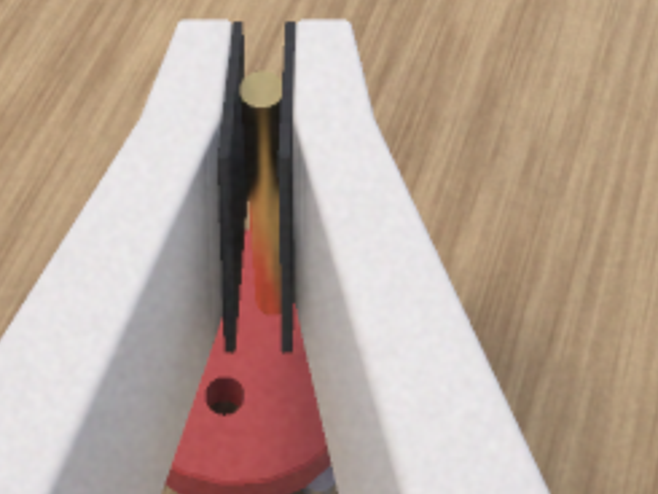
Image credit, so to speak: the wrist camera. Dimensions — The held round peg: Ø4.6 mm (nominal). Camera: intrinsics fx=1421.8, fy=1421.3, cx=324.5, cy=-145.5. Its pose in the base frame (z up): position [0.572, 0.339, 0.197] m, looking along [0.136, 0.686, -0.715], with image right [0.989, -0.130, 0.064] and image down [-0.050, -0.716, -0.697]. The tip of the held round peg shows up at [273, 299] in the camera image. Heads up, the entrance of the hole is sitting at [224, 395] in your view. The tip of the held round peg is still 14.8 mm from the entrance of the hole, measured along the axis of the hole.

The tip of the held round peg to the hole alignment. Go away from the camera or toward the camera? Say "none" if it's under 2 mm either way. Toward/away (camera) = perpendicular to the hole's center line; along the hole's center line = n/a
Toward
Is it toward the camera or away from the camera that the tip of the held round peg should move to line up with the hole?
Toward
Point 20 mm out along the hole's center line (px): [227, 326]
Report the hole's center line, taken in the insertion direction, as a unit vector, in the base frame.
[0.00, 0.00, -1.00]
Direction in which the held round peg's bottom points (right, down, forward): [0.00, 0.70, 0.72]
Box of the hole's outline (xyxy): [204, 376, 244, 415]
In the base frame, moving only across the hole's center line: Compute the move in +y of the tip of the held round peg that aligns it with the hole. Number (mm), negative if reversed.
-5.7
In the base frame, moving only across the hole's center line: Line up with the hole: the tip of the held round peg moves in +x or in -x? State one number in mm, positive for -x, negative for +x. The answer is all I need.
6.5
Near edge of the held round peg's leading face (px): [272, 315]
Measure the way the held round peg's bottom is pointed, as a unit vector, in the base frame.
[0.06, -0.01, -1.00]
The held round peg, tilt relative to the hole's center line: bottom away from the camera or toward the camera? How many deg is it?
0.1 degrees away
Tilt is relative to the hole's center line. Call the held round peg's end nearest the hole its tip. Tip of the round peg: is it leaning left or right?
Right.
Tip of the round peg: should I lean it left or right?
Left.
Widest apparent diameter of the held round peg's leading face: 36 px
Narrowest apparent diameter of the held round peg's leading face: 33 px
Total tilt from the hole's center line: 3.6 degrees
